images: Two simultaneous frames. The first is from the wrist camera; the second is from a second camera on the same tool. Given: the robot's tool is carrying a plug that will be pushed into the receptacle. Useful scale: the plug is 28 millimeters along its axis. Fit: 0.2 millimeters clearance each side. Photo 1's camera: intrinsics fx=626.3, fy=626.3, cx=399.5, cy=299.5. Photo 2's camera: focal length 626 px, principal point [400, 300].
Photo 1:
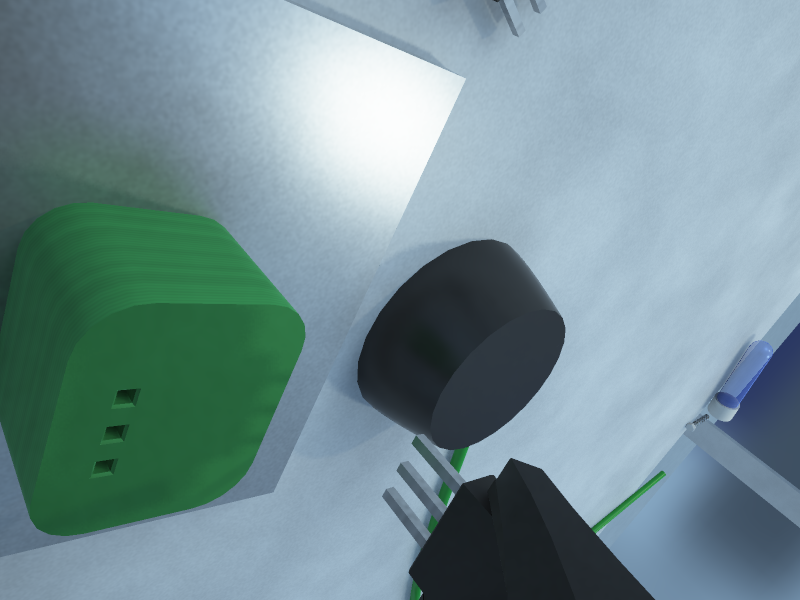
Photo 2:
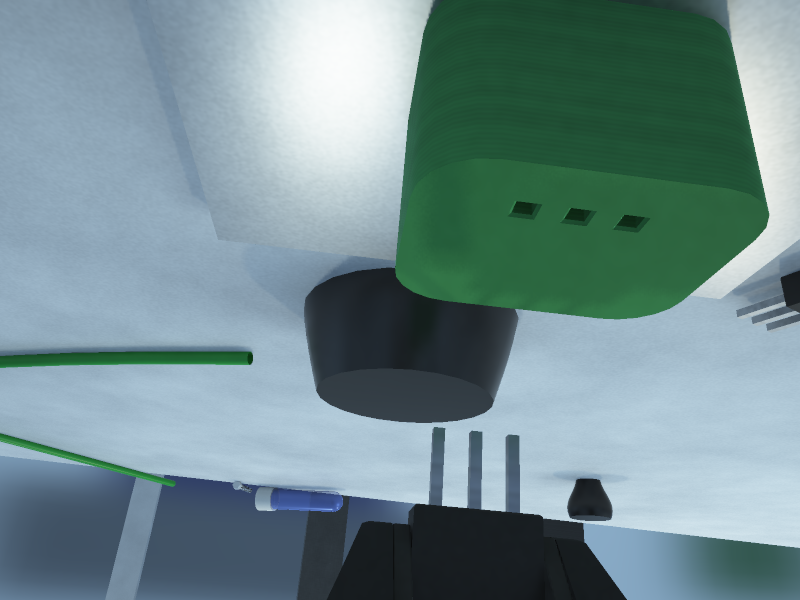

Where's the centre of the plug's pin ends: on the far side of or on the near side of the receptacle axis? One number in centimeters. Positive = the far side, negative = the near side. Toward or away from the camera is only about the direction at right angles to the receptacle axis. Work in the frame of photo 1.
+2.47
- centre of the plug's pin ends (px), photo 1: [402, 465]
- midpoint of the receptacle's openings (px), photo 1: [114, 434]
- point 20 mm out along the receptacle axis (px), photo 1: [184, 586]
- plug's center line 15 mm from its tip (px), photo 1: [472, 551]
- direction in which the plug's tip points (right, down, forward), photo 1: [-0.58, -0.56, 0.59]
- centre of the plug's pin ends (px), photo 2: [475, 432]
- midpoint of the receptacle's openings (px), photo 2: [578, 217]
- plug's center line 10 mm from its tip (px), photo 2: [474, 509]
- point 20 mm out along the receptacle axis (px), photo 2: [590, 429]
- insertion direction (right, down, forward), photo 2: [0.07, -0.90, 0.44]
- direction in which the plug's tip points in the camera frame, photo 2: [0.07, -0.90, 0.44]
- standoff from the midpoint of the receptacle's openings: 1.17 cm
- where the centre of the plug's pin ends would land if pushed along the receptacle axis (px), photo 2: [477, 352]
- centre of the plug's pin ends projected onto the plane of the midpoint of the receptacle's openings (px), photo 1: [356, 410]
